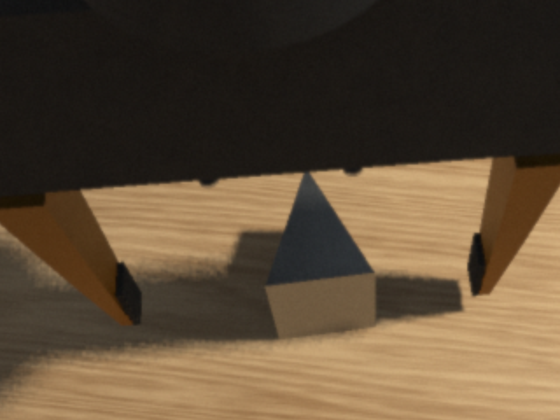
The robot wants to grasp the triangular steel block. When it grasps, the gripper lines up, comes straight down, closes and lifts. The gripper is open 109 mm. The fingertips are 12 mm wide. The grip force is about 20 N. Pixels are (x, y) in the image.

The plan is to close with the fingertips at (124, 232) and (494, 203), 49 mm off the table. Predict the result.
The fingers miss it, and close on air.
